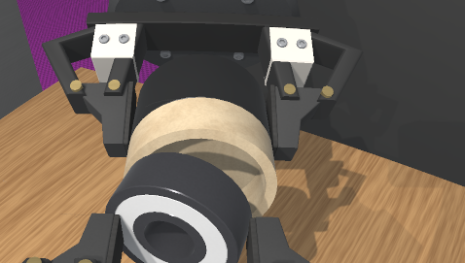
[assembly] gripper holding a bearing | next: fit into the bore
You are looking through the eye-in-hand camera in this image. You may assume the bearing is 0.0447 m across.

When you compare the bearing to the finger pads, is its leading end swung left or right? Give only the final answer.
Right

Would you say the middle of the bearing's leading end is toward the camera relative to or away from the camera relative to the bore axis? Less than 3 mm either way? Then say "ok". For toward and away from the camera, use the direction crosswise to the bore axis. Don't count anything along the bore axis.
ok

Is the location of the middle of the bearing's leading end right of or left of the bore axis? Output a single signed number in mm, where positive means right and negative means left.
-4.4

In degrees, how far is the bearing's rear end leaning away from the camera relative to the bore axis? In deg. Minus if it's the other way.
-1.2

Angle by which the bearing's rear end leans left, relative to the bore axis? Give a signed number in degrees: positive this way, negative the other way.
+18.5

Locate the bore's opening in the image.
(200, 189)

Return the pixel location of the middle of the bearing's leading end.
(186, 205)

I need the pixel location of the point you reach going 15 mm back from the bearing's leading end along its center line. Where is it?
(169, 238)

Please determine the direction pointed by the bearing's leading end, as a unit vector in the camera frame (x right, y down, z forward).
[0.32, -0.66, 0.68]

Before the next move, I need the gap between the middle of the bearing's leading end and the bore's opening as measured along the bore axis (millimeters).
7.4 mm

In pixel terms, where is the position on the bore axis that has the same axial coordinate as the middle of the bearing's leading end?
(199, 205)

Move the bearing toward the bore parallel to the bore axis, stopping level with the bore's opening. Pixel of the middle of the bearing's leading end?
(187, 189)
